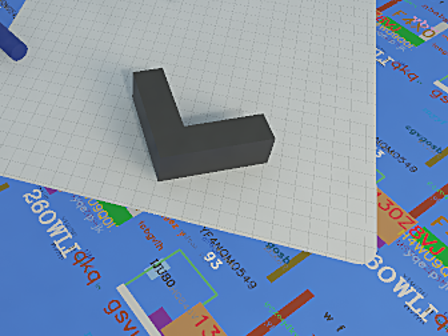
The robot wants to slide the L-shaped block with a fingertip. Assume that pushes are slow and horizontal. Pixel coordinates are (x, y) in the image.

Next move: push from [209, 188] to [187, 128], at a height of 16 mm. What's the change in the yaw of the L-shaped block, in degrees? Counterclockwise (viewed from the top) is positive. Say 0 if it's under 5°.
0
